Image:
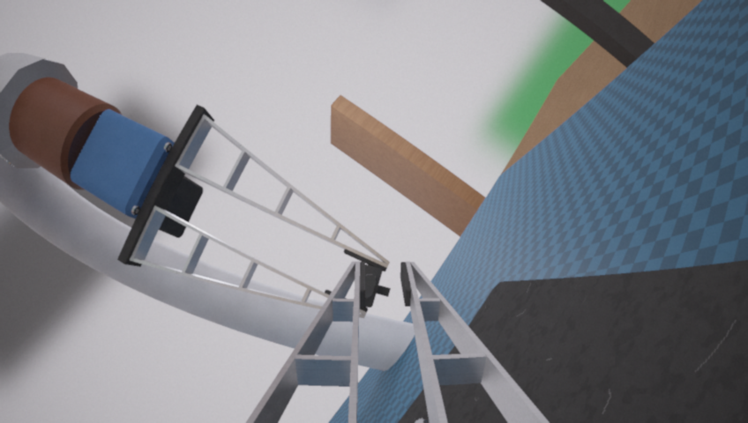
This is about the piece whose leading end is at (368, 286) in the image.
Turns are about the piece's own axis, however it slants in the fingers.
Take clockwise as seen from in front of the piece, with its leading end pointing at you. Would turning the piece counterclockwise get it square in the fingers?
no
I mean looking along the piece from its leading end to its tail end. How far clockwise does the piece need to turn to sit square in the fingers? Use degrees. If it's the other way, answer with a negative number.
9
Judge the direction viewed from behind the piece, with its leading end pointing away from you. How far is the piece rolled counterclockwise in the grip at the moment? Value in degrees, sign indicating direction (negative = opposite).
-9
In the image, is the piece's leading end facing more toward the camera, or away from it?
toward
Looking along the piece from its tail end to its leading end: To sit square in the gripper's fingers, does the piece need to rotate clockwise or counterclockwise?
counterclockwise
